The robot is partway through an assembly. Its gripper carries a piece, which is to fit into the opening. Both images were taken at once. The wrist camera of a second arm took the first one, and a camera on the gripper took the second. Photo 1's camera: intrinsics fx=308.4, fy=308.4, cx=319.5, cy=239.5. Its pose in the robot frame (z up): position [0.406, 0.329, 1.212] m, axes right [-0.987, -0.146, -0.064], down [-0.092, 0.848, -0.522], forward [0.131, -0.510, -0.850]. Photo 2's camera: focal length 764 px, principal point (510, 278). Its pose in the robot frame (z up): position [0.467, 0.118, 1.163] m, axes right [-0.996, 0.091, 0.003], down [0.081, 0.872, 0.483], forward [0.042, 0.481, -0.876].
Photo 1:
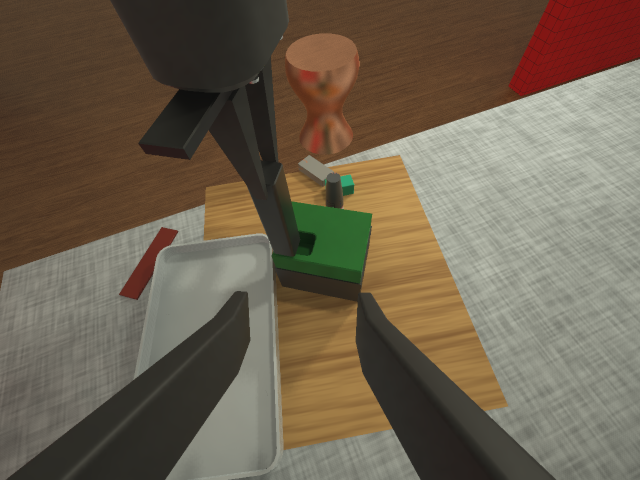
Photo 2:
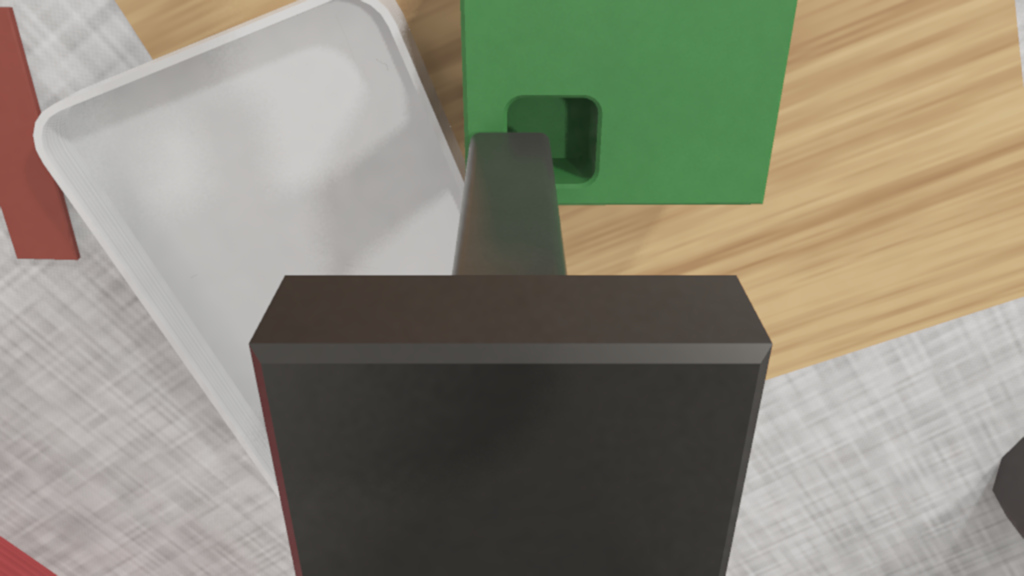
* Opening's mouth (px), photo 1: (301, 242)
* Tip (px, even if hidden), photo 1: (287, 245)
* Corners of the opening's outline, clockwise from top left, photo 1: (292, 230), (316, 234), (310, 256), (285, 251)
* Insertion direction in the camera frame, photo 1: [0.06, 0.52, 0.85]
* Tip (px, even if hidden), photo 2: (509, 169)
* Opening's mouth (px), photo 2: (552, 143)
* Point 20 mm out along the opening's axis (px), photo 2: (556, 169)
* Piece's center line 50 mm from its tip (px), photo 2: (509, 254)
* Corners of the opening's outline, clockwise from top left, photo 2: (506, 98), (599, 98), (594, 185), (507, 185)
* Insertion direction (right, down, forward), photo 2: [0.00, -0.48, 0.88]
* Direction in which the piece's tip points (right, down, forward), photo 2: [0.00, -0.49, 0.87]
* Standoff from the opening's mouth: 0.20 cm
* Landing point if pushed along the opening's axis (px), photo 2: (509, 166)
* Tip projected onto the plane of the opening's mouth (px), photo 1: (287, 246)
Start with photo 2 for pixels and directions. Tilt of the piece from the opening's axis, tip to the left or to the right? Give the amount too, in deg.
0 deg
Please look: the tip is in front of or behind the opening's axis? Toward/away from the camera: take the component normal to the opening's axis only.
Behind
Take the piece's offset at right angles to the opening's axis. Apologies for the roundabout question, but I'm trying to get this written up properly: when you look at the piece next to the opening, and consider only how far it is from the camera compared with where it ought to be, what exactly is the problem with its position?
It's too far from the camera
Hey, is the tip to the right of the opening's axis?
No
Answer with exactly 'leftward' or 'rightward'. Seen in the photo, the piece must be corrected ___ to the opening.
rightward
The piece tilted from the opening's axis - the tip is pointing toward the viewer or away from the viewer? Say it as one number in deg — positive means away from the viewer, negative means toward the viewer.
0
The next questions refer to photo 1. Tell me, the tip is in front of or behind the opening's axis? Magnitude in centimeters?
In front, 0.04 cm
